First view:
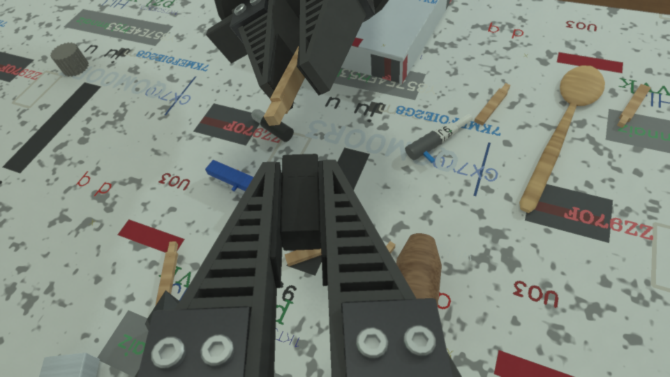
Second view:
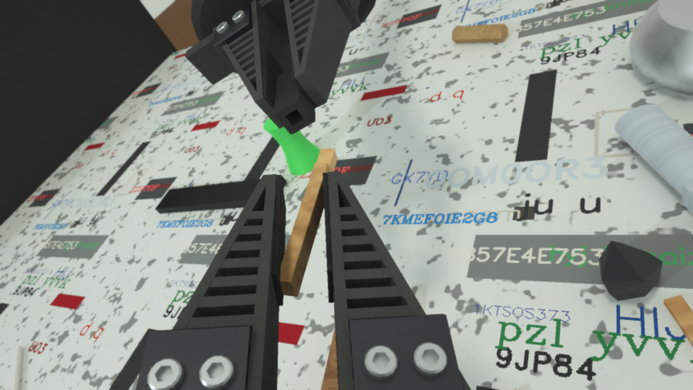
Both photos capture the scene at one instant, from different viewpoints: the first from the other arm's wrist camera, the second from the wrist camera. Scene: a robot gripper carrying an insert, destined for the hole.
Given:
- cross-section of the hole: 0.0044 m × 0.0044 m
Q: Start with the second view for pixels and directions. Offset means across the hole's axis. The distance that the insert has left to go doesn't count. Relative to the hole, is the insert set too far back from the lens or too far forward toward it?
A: Too far forward toward the lens, 2 mm.
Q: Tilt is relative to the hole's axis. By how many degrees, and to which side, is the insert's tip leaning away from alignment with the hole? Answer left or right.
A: 15 degrees, right
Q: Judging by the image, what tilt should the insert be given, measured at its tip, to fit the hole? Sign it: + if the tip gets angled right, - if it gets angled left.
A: -15°
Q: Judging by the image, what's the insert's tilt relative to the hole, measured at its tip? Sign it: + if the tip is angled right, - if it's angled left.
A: 15°
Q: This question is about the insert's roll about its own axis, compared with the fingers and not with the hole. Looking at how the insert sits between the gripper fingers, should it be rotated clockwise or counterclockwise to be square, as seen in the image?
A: Clockwise
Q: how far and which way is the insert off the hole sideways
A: 10 mm right
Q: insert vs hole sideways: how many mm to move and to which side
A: 10 mm, left
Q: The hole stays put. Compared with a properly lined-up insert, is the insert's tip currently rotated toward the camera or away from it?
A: The tip is rotated 11° toward the camera.
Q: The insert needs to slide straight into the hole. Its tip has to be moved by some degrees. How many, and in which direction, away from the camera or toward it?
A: 11 degrees, away from the camera.
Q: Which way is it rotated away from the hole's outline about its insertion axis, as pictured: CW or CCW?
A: CW
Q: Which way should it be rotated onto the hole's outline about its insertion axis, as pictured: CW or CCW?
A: CCW
